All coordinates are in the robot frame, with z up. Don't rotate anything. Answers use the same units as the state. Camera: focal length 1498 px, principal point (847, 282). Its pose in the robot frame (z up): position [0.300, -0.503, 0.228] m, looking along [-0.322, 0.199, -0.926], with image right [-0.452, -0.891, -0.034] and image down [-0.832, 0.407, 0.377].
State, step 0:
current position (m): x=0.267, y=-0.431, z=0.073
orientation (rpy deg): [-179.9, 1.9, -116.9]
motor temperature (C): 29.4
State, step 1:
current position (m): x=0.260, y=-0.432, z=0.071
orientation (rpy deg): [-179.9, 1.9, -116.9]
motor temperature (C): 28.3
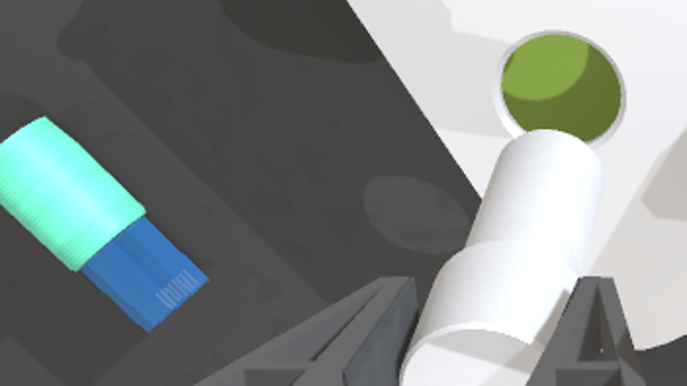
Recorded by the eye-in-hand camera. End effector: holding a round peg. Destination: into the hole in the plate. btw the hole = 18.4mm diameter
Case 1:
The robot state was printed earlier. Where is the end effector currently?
x=0.260, y=-0.432, z=0.071
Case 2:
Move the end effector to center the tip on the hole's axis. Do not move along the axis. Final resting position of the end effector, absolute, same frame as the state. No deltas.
x=0.264, y=-0.432, z=0.071
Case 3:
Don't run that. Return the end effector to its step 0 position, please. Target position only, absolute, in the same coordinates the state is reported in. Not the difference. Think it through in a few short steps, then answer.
Now at x=0.260, y=-0.432, z=0.071
Move by x=0.007, y=0.001, z=0.002
x: 0.260 + 0.007 = 0.267
y: -0.432 + 0.001 = -0.431
z: 0.071 + 0.002 = 0.073
=> x=0.267, y=-0.431, z=0.073
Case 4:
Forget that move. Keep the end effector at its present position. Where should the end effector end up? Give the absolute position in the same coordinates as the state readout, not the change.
x=0.260, y=-0.432, z=0.071
